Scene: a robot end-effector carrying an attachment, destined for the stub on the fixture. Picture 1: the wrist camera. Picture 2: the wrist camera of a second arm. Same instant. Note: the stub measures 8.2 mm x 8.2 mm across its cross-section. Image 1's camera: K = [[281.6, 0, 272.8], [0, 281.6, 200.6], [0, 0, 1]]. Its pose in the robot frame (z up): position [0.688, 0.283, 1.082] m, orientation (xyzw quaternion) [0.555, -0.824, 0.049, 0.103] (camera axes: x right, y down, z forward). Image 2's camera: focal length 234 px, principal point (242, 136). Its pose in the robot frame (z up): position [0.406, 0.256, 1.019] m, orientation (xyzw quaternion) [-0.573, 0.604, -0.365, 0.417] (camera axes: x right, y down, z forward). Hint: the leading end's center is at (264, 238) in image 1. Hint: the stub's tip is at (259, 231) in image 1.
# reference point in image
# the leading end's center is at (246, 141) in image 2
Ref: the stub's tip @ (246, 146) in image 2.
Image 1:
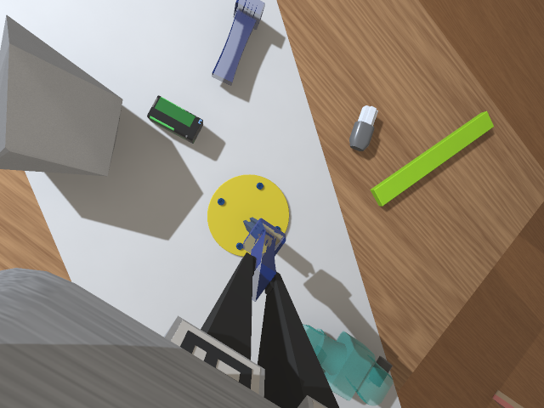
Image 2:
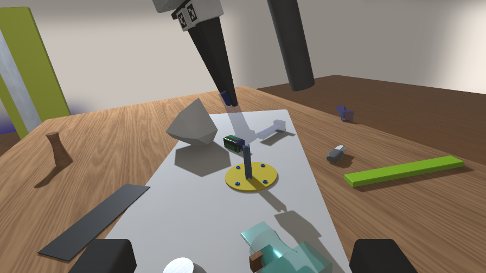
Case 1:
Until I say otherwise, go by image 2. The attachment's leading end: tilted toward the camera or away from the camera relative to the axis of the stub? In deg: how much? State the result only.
1° away
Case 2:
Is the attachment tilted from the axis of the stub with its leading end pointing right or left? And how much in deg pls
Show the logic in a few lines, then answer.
Leading end at (246, 141)
50 mm back along its center line: (229, 100)
If it were straight, that would be at (242, 97)
The difference has a component of 12.8 px left
At about 0.95 px/mm, that's 12.8 / 0.95 = 13.5 mm
Its tail end leans asin(13.5 / 50) = 16° that way, so its leading end points right
So: 16° right
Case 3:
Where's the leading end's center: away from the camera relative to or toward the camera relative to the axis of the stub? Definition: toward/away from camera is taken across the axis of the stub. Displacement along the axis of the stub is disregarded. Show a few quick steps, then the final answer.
Image 2: leading end at (246, 141), stub at (246, 146)
Image 1: leading end at (264, 238), stub at (259, 231)
Let g be the gap along the axis, d the offset away from image 2's camera, and s the offset to the right in image 2
s ≈ 0.6 mm
In image 2 it looks 5.5 mm out along the axis: 0.91 g + 0.42 d = 5.5
In image 1 it looks 5.6 mm out along the axis: 0.22 g - 0.87 d + 0.45 s = 5.6
Solving: g = 7.9 mm, d = -4.1 mm
So: Toward
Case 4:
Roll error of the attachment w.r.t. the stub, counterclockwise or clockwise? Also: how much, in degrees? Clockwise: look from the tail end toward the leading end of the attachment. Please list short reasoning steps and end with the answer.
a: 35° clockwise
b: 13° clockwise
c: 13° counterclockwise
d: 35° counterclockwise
Across its leading end, its midline runs from (239, 145) to (252, 136)
Matched to the stub, that would run from (238, 143) to (254, 138)
So it's rolled about 35° counterclockwise
So: d
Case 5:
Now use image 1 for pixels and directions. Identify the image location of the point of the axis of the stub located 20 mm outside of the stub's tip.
(265, 235)
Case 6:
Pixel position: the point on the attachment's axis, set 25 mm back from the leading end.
(262, 252)
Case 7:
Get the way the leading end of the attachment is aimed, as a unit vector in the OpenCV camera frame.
[0.01, -0.16, 0.99]
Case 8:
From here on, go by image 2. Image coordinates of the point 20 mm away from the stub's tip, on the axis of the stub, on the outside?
(244, 130)
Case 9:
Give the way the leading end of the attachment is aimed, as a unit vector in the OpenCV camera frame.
[0.35, 0.85, 0.39]
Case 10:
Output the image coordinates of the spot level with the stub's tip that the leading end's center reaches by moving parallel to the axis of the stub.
(246, 147)
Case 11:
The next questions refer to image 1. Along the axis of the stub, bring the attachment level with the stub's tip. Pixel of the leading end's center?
(262, 236)
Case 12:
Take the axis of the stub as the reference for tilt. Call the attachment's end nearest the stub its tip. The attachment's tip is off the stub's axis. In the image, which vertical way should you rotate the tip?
Down
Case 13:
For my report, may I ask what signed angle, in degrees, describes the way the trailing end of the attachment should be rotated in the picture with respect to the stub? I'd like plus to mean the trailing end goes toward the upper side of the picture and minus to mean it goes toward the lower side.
+7°
